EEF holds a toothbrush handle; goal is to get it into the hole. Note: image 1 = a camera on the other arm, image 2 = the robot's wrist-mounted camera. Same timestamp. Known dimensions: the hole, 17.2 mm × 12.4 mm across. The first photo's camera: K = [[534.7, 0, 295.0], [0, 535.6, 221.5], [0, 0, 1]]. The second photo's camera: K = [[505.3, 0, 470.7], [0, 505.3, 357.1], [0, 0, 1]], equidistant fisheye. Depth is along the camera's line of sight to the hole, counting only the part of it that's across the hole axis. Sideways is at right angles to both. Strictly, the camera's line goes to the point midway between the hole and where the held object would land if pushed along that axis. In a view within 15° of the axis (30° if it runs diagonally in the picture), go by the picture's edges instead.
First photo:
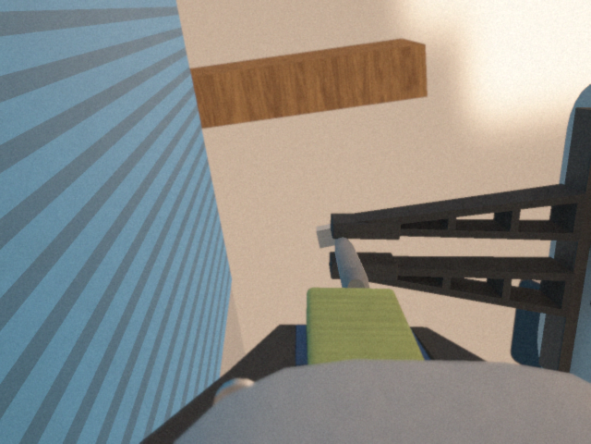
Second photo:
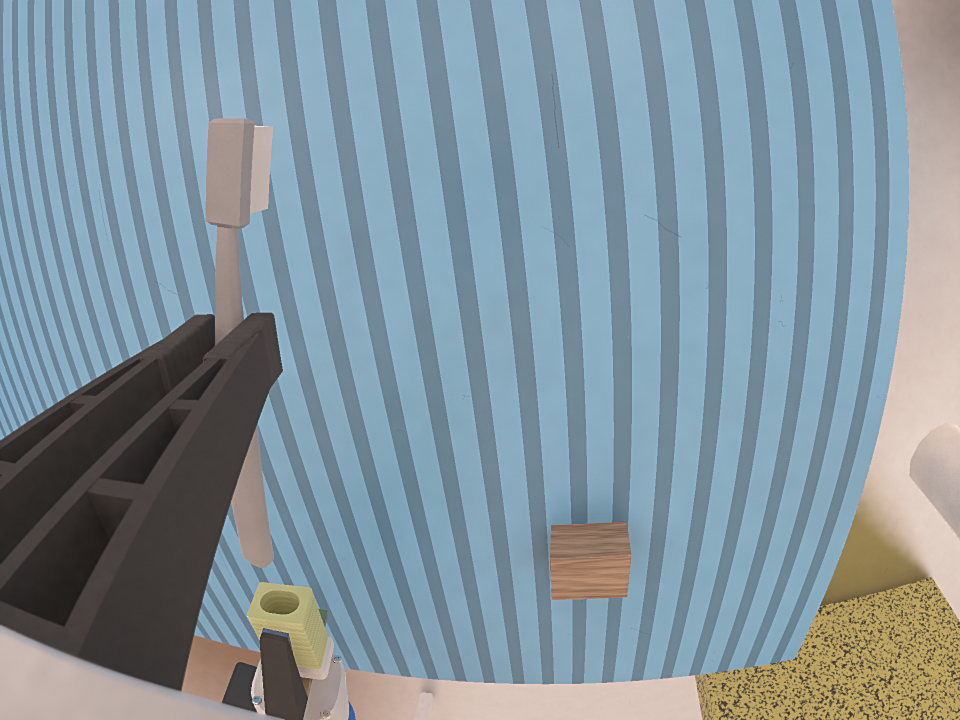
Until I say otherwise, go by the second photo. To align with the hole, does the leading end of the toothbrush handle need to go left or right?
right

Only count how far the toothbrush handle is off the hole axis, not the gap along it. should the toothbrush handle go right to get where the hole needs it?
yes

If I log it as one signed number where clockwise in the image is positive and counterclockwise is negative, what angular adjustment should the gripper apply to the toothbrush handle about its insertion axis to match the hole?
-14°

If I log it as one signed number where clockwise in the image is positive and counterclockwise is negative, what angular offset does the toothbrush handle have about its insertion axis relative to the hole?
14°

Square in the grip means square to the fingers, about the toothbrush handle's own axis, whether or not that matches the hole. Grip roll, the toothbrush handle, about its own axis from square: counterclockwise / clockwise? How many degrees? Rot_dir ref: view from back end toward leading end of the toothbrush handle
14 degrees clockwise

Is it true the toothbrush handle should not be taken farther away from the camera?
No

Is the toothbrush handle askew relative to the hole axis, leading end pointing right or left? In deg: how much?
6 degrees left

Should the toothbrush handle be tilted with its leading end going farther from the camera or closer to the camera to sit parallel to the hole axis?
closer

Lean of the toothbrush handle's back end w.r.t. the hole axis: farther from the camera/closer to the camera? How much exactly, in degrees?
6 degrees closer

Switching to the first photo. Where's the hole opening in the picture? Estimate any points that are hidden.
(348, 338)

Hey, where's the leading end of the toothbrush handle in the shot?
(357, 292)

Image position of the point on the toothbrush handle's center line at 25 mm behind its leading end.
(351, 274)

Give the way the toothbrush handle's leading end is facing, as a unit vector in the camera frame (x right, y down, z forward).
[-0.04, 0.11, -0.99]

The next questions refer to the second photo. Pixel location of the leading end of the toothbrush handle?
(259, 561)

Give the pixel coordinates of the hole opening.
(279, 602)

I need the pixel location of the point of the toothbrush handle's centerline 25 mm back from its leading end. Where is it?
(250, 514)

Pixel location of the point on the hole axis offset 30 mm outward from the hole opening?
(260, 552)

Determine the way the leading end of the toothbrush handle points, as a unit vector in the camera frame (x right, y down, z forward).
[-0.15, 0.89, 0.44]

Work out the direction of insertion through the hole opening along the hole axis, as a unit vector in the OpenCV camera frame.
[0.00, 0.91, 0.41]

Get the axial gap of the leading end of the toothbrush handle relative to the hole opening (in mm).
30

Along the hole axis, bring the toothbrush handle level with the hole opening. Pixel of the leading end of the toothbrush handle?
(279, 611)

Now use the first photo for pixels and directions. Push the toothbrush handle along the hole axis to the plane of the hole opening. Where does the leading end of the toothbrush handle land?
(370, 343)

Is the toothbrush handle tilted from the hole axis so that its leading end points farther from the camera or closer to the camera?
closer
